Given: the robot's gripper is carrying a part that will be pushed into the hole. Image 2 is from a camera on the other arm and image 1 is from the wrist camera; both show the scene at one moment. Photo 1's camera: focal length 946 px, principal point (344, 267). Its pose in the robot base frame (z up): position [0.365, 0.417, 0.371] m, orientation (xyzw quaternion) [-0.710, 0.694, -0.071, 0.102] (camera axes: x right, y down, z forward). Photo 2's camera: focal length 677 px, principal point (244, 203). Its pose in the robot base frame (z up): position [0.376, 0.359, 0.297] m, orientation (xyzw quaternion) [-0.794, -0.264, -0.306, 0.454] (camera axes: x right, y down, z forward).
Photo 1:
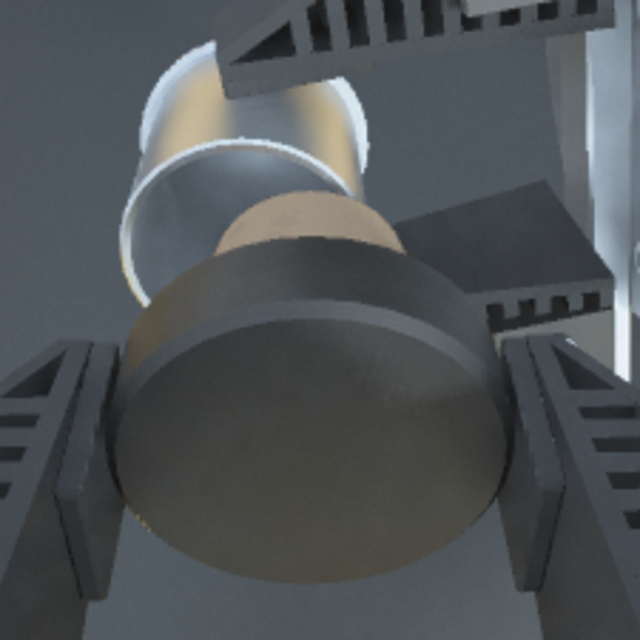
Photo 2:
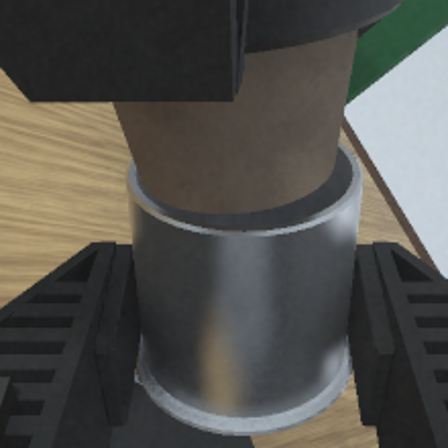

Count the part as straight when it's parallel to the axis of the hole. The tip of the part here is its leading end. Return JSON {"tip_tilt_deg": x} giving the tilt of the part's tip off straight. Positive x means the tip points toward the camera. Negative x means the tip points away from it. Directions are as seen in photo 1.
{"tip_tilt_deg": 4}

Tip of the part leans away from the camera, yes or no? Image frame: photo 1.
No

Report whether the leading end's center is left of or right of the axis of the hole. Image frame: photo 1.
Right

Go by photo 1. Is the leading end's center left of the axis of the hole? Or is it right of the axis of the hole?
Right

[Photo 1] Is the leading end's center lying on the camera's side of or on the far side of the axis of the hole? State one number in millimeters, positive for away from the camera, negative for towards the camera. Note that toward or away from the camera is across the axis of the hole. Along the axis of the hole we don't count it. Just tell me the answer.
-1

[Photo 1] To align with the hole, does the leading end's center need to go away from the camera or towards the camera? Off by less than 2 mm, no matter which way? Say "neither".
neither
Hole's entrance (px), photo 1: (246, 255)
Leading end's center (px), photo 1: (310, 272)
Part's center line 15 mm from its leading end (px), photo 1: (311, 364)
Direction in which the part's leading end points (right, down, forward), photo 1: [-0.03, -0.60, 0.80]
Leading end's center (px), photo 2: (237, 162)
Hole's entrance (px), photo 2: (244, 166)
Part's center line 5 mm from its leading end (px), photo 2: (233, 120)
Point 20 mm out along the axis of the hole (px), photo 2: (244, 1)
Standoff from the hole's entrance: 5 mm
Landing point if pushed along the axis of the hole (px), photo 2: (237, 197)
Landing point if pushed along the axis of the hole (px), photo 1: (309, 251)

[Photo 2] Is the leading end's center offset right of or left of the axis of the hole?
Left

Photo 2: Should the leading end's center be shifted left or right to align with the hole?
Right
